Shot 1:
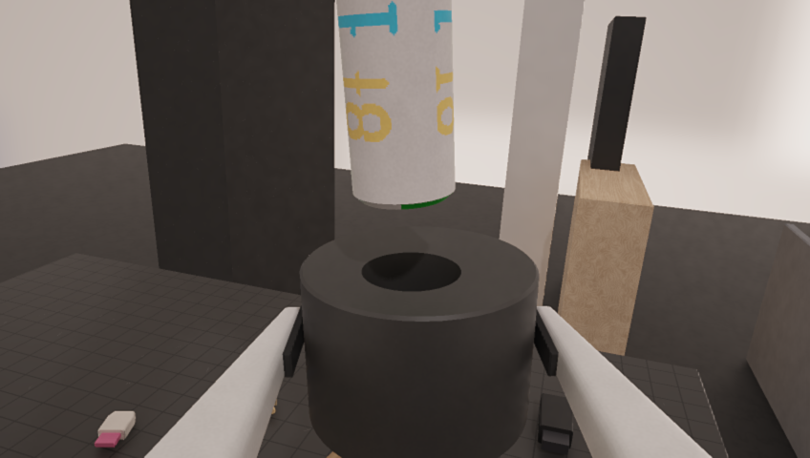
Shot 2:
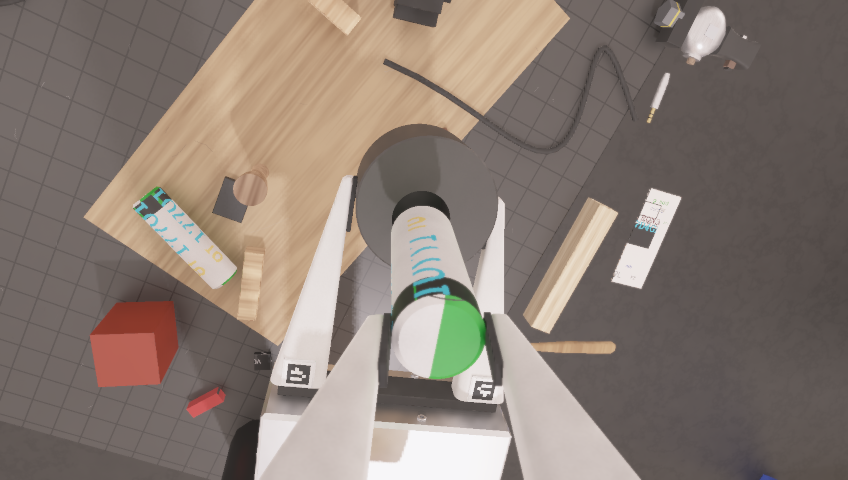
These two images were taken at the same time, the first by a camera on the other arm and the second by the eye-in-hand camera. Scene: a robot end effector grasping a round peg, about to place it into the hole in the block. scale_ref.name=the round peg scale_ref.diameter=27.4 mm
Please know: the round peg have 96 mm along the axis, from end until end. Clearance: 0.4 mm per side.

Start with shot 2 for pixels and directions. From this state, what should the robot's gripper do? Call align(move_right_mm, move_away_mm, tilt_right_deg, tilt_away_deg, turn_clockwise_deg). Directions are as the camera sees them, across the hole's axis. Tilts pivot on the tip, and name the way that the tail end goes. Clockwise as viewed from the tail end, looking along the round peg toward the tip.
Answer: align(2.0, 0.3, 3, 0, 0)

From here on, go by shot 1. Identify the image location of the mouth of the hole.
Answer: x=411, y=270

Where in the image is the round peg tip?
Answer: x=404, y=196

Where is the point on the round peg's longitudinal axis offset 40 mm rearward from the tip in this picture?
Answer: x=396, y=38

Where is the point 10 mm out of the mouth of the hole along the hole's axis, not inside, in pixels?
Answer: x=411, y=237

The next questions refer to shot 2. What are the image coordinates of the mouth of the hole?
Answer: x=421, y=219

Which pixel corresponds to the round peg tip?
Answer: x=421, y=234

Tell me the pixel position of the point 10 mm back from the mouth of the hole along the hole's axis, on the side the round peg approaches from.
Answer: x=423, y=225

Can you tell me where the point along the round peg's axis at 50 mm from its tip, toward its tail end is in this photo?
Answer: x=429, y=278

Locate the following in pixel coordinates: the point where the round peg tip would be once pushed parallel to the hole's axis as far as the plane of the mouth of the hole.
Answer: x=417, y=220

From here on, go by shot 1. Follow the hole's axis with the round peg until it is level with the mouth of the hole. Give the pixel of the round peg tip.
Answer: x=404, y=271
